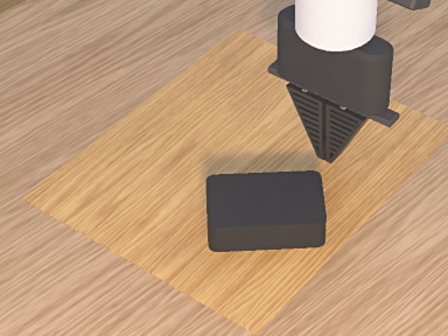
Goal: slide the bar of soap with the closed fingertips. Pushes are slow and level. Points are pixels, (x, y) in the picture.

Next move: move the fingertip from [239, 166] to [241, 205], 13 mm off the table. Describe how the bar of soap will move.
It slides, and turns counterclockwise by about 30° (seen from above).
